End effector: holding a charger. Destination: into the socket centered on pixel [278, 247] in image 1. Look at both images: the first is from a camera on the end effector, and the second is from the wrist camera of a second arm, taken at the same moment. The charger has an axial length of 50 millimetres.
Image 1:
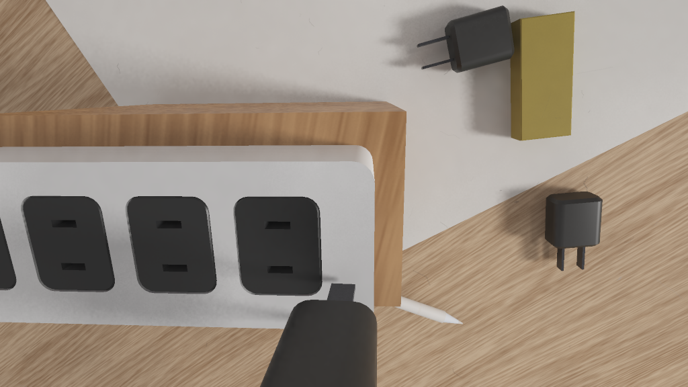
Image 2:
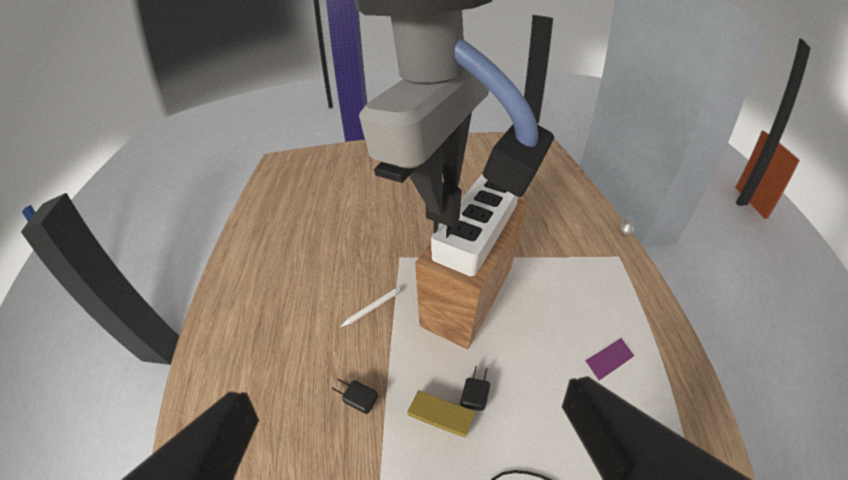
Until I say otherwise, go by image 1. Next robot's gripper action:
Tilt the charger's tail end 2.5° right, pivoting on its leading end. Shift the charger 21.2 mm left and 10.2 mm to the near side. Then push it straight in.
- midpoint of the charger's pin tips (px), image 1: (344, 306)
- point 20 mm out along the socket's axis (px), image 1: (257, 285)
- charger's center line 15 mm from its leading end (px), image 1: (337, 343)
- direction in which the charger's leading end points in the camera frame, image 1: [0.11, -0.27, 0.96]
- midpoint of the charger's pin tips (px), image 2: (441, 234)
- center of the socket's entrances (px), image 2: (465, 230)
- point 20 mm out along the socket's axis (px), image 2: (467, 213)
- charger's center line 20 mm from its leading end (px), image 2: (442, 216)
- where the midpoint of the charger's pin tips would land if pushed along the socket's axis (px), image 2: (441, 235)
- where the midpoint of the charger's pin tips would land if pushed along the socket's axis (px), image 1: (344, 302)
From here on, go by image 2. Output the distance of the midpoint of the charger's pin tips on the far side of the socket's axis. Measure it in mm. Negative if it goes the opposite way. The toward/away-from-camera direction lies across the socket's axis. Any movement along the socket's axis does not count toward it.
-9.2
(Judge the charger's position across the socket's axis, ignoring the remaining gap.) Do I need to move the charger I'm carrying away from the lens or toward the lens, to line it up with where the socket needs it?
I need to move it away from the lens.
